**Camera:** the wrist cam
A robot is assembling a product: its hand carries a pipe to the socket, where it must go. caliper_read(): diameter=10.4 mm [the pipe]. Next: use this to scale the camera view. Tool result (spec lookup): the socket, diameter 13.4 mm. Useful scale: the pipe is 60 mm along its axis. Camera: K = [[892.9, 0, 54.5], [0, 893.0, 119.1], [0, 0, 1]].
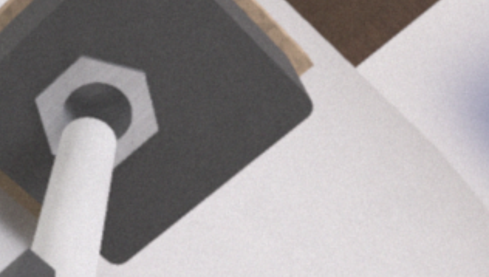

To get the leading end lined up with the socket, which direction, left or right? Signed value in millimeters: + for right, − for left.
+2

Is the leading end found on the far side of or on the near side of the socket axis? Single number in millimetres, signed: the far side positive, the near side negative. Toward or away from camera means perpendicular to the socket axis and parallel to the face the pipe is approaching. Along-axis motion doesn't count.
+4

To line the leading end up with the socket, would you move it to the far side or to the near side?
Near side

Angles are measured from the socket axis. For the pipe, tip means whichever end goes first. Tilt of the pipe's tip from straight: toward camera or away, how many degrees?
Toward, 4°

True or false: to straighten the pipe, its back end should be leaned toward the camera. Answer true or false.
true

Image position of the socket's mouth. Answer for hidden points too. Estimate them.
(97, 114)

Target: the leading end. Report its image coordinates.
(88, 141)

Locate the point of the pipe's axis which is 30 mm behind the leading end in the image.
(68, 238)

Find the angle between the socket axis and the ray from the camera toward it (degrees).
25 degrees

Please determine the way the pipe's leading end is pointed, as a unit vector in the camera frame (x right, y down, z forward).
[0.14, -0.49, 0.86]

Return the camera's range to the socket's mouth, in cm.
16.9 cm

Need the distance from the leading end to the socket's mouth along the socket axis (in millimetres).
3 mm

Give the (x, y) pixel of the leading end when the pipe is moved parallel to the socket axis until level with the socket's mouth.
(88, 135)

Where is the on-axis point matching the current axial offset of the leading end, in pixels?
(97, 121)
